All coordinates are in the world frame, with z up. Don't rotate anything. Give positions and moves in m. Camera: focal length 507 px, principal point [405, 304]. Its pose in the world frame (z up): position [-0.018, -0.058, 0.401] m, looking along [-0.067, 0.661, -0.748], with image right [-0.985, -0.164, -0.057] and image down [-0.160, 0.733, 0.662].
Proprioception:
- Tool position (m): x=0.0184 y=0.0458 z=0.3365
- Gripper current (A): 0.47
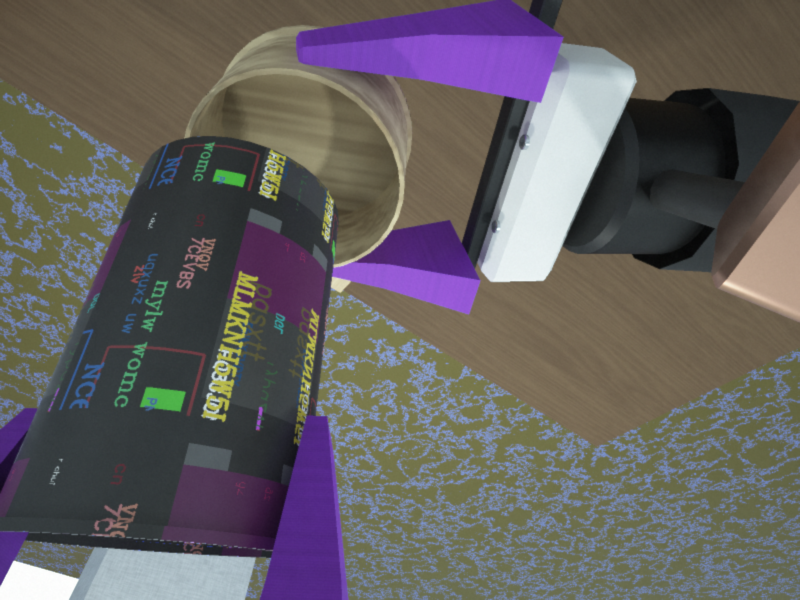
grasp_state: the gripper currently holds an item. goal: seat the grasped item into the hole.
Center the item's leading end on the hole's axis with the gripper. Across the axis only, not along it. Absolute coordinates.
x=0.0076 y=0.0458 z=0.3363

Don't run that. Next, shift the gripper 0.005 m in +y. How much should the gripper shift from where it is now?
x=0.0000 y=0.0050 z=0.0000

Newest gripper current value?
0.47 A
